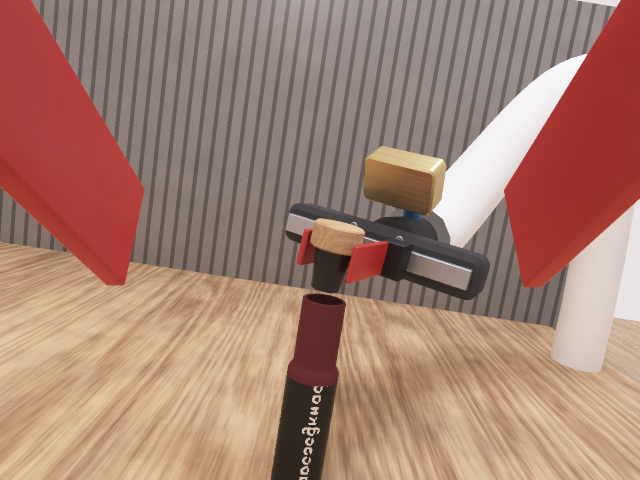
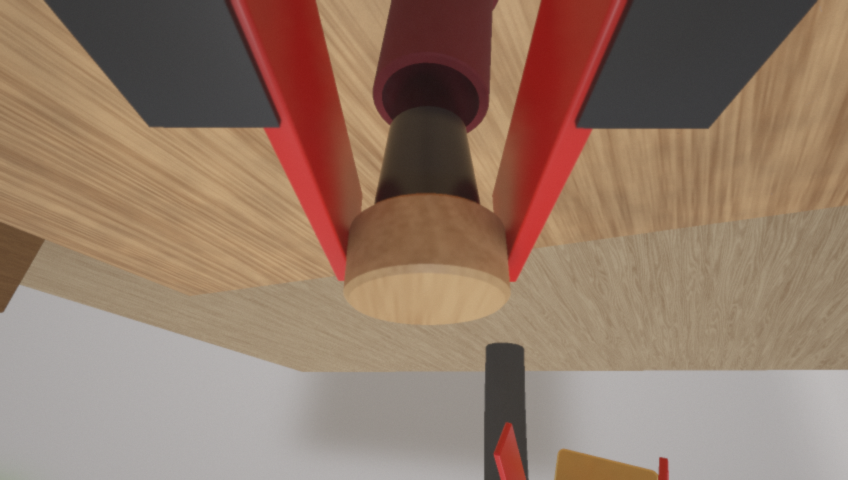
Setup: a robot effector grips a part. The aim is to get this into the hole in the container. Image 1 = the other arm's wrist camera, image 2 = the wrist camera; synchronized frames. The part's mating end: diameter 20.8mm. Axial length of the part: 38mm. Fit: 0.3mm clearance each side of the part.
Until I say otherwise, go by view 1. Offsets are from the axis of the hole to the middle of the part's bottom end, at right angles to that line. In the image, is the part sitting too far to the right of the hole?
No
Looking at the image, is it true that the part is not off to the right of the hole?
Yes
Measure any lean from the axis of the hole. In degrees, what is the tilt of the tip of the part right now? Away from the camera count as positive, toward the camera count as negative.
+2.6°
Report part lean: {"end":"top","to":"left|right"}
{"end":"top","to":"right"}
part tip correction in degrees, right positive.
4.4
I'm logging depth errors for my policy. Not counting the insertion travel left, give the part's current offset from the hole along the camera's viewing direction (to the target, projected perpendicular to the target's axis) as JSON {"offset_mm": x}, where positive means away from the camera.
{"offset_mm": -1.9}
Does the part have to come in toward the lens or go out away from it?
out
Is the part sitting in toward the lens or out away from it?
in
